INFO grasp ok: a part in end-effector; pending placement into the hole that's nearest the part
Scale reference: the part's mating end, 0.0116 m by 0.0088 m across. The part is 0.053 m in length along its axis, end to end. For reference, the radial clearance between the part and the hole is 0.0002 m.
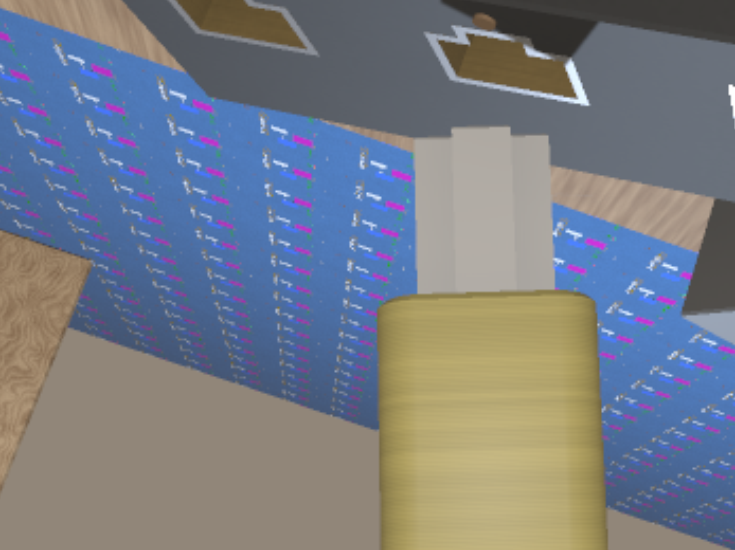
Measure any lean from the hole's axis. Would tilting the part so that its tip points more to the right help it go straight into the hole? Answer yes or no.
yes

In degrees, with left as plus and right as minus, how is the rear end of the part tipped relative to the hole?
-19.4°

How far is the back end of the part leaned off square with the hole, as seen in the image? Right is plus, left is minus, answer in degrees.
19.4°

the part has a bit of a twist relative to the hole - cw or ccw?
cw

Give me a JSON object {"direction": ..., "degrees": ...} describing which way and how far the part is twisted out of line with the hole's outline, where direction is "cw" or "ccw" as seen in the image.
{"direction": "cw", "degrees": 14.5}
